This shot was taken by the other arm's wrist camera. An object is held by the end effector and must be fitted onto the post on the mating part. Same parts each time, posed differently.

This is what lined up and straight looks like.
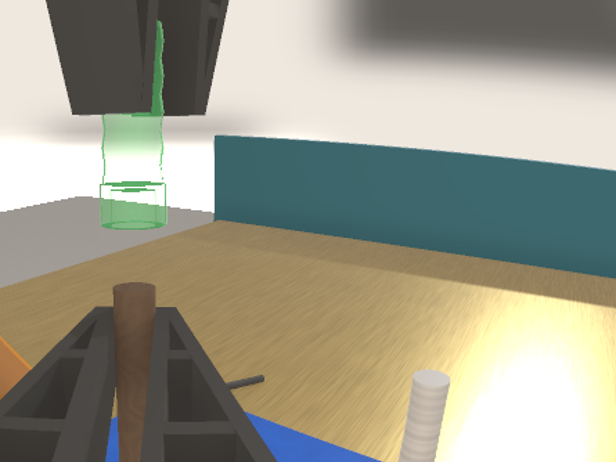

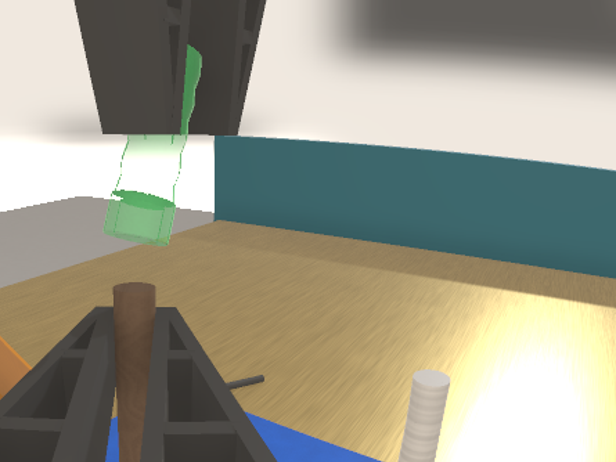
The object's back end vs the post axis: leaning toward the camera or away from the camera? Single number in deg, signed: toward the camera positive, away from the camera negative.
-15

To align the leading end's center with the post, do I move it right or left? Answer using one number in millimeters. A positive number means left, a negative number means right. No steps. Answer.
0.4

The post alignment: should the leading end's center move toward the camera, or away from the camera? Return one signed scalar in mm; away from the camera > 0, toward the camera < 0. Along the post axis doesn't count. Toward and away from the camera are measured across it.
1.4
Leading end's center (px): (135, 239)
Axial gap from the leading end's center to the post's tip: 11.3 mm

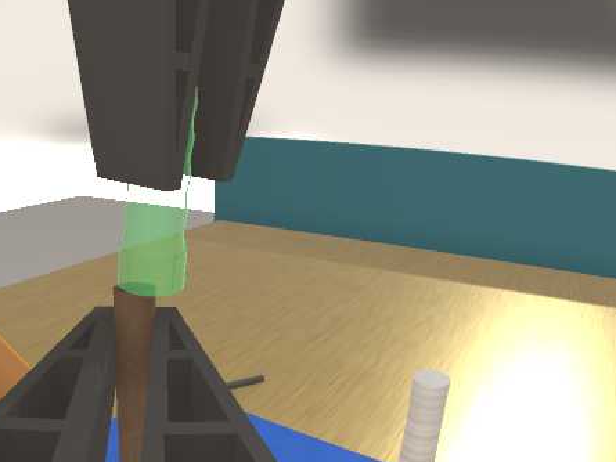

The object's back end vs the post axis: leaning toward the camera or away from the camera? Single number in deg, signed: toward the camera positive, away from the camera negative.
6

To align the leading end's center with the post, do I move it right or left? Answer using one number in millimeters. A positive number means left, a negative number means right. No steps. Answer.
3.7

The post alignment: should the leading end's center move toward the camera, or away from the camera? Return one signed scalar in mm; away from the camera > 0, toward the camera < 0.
3.2
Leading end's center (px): (150, 285)
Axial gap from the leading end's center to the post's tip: 1.0 mm
